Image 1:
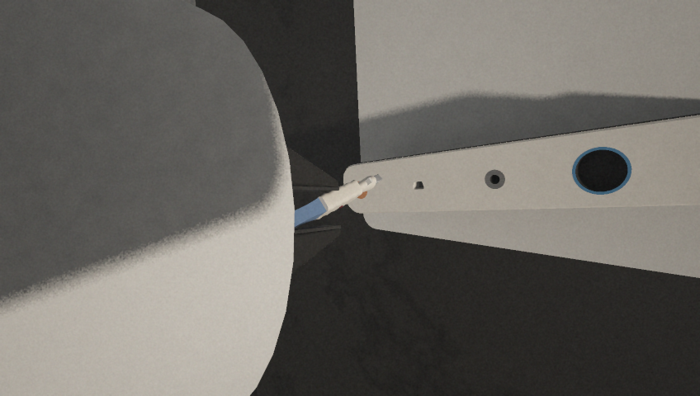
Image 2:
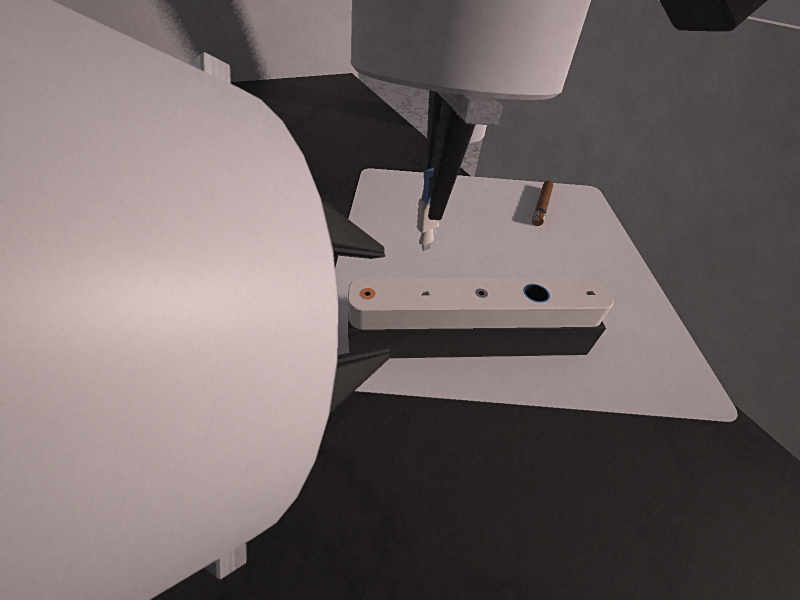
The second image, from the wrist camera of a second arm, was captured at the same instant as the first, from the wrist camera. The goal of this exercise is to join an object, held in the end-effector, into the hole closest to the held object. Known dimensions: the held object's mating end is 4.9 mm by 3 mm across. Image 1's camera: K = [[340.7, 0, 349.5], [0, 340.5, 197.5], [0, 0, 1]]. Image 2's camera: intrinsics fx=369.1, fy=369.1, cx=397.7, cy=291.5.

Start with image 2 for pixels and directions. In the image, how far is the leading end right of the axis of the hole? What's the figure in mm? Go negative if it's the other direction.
-3
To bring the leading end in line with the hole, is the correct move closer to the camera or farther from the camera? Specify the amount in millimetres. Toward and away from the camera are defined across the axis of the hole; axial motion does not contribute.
closer, 6 mm
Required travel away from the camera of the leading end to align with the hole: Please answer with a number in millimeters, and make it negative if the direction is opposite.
-6
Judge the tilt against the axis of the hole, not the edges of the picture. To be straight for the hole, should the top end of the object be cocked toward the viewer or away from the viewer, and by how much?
Away from the viewer, 10°
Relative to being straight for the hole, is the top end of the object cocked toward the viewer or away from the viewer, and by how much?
Toward the viewer, 10°
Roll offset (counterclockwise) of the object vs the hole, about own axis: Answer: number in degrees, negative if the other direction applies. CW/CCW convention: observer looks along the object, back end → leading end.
+24
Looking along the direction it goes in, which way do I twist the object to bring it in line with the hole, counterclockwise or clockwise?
Twist it 24° clockwise.
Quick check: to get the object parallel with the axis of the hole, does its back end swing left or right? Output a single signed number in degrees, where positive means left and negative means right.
-1
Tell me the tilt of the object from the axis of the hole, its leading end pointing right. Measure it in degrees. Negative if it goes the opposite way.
+1
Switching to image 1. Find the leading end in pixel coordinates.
(377, 178)
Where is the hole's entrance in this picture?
(418, 185)
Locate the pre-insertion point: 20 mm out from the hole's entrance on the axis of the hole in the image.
(395, 192)
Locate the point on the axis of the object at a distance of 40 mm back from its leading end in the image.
(304, 214)
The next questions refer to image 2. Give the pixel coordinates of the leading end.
(425, 248)
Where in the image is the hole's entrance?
(425, 293)
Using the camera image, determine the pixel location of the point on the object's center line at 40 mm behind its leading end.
(431, 190)
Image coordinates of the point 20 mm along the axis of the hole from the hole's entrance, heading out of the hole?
(429, 268)
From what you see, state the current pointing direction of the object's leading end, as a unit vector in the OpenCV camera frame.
[0.00, 0.57, 0.82]
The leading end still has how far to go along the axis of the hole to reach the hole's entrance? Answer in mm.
29 mm
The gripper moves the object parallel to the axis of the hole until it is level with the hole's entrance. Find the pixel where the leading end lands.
(420, 285)
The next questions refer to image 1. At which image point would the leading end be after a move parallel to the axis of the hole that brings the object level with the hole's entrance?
(412, 171)
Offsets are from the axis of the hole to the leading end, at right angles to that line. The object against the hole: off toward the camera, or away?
away
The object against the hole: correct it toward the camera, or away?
toward the camera
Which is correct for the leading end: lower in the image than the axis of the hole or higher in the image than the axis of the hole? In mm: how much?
higher, 7 mm
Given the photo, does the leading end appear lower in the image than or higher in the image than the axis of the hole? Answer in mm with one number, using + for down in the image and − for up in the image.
-7
